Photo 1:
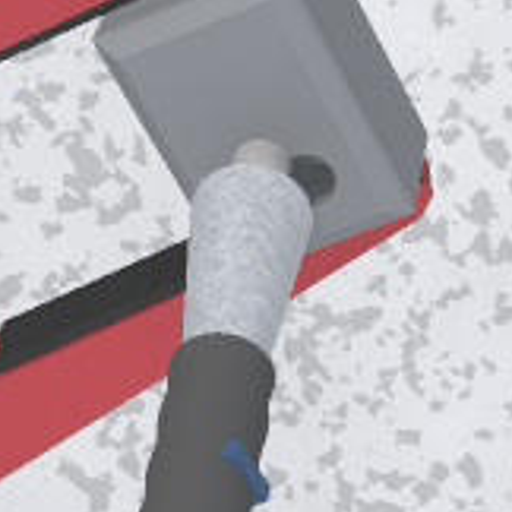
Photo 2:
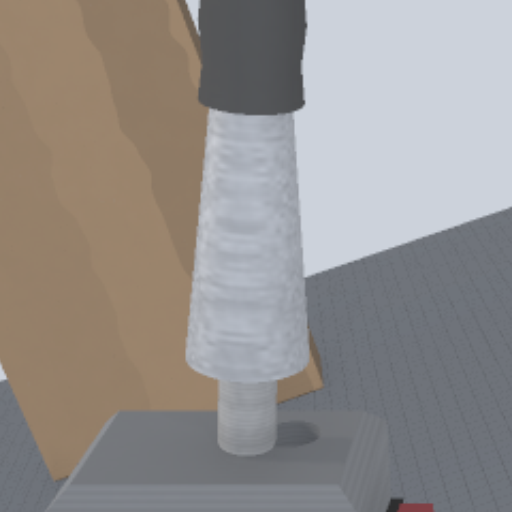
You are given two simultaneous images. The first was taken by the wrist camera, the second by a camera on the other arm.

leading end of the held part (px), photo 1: [261, 161]
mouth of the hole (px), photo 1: [306, 181]
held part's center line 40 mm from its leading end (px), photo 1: [199, 495]
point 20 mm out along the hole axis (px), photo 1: [272, 309]
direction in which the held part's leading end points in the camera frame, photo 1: [-0.05, -0.62, 0.79]
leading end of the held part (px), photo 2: [246, 443]
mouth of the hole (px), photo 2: [291, 434]
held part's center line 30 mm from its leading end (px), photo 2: [252, 62]
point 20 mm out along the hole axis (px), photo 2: [271, 191]
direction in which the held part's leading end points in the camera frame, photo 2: [-0.10, 0.91, 0.40]
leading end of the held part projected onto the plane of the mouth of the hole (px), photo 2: [247, 447]
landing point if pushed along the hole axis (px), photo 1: [262, 159]

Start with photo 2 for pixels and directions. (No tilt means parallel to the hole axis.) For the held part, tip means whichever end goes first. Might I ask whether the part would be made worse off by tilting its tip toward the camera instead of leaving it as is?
No

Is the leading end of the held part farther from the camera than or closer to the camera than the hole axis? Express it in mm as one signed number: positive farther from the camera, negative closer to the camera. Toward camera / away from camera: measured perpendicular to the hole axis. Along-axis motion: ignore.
-2

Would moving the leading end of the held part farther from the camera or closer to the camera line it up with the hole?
farther

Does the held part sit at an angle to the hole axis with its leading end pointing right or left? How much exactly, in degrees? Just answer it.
left, 5.6°

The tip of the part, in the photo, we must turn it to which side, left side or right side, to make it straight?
right

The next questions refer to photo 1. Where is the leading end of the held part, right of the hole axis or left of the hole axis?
left

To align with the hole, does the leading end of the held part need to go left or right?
right
